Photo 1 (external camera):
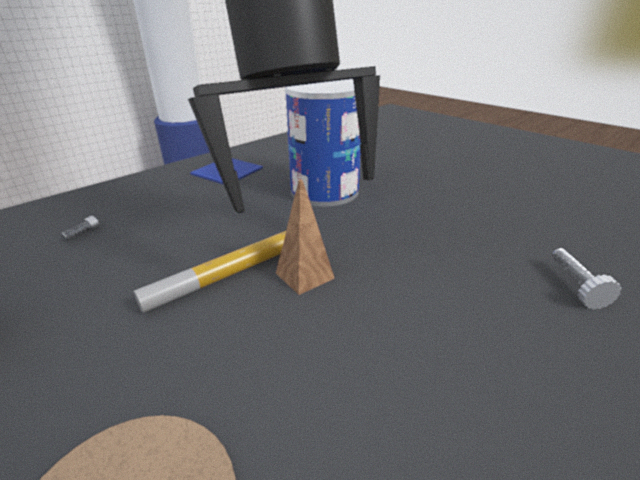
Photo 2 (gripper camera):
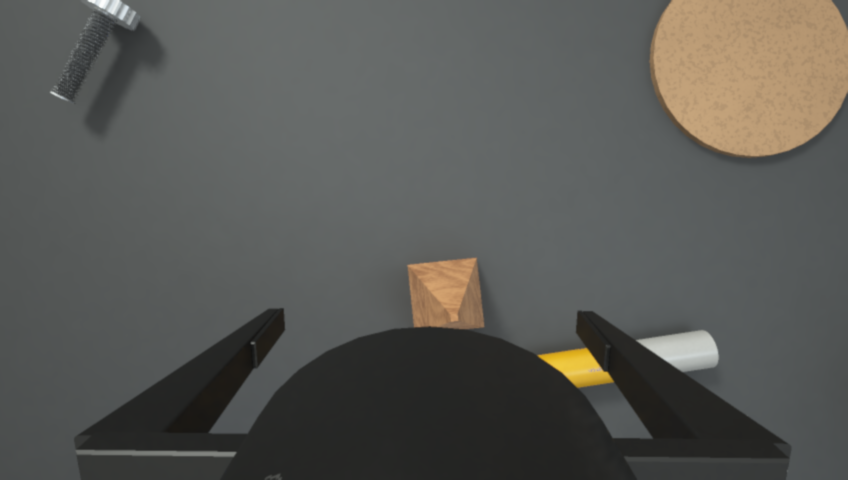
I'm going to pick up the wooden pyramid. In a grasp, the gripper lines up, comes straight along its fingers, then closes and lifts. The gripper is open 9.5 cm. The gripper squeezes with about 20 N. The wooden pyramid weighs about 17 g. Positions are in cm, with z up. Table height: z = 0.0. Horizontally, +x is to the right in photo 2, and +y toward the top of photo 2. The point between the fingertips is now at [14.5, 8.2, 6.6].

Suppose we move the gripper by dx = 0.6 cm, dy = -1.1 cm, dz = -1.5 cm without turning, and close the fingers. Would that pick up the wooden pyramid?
No.
